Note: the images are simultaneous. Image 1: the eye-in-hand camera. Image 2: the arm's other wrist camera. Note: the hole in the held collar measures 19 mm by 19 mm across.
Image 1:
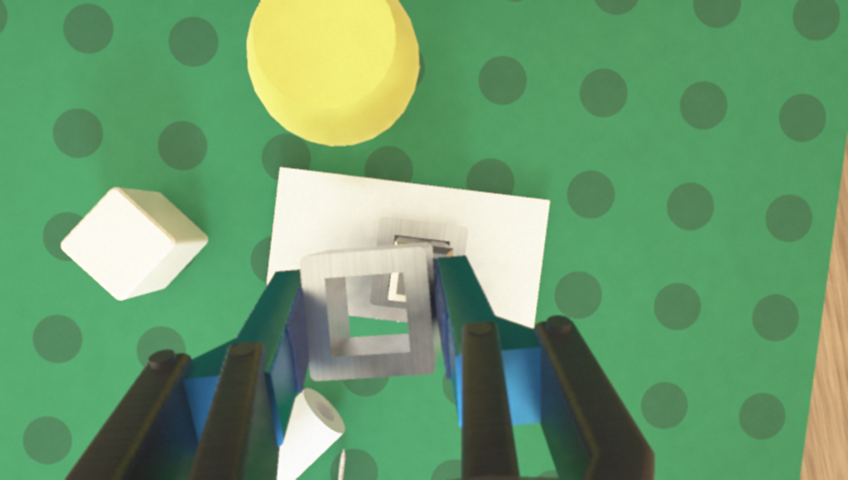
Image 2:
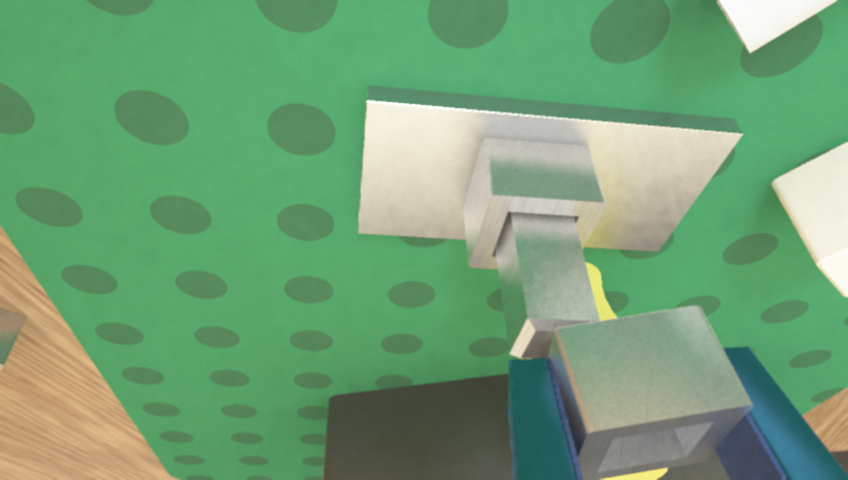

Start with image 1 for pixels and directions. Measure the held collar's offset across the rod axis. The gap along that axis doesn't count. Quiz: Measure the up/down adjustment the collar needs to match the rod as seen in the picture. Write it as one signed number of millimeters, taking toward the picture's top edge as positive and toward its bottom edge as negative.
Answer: +6.7 mm
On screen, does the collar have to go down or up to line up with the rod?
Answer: Up
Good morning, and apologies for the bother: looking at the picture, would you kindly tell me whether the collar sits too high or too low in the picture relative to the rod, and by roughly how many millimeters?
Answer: Too low, by 6.7 mm
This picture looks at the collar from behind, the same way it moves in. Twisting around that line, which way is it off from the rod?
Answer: Counterclockwise.
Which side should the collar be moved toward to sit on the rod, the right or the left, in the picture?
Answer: right
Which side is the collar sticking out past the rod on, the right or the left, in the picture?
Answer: left
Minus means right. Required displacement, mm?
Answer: -11.0 mm
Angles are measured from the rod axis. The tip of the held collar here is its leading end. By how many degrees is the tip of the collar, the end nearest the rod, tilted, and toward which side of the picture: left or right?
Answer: 6.4° to the right
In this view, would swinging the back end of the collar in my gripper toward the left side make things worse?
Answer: Yes
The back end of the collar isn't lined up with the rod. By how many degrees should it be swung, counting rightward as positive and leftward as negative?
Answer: +6.4°
